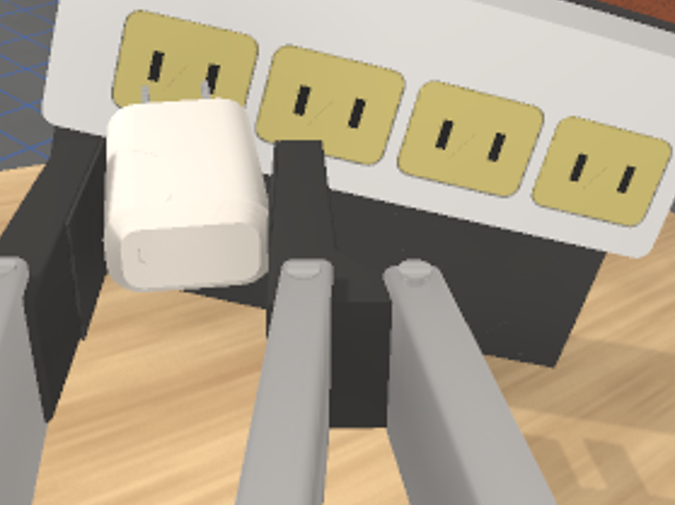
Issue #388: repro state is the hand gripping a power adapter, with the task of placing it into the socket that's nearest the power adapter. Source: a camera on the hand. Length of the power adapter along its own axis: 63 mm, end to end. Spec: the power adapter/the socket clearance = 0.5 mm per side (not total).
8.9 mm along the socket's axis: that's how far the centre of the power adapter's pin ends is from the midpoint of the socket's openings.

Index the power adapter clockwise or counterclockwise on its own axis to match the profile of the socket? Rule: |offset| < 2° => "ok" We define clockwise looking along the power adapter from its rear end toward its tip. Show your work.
Across its tip, its midline runs from (142, 98) to (208, 93)
Matched to the socket, that would run from (143, 90) to (207, 101)
So it's rolled about 14° counterclockwise
=> clockwise
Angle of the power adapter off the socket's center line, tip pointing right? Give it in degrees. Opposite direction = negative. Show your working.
Tip at (175, 96)
50 mm back along its center line: (186, 215)
If it were straight, that would be at (140, 205)
The difference has a component of 47.2 px right
At about 5.76 px/mm, that's 47.2 / 5.76 = 8.2 mm
Its rear end leans asin(8.2 / 50) = 9° that way, so its tip points left
=> -9
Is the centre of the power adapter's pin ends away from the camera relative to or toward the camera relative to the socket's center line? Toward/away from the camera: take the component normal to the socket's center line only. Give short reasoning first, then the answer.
Tip at (175, 96), socket at (183, 72)
Gap along the axis ≈ 8.9 mm
Pushed straight in, it lands at (180, 81)
Its miss has a component of 8.9 px away from the camera
Scale that way ≈ 4.14 px/mm
Offset = 8.9 / 4.14 = 2.1 mm
=> away
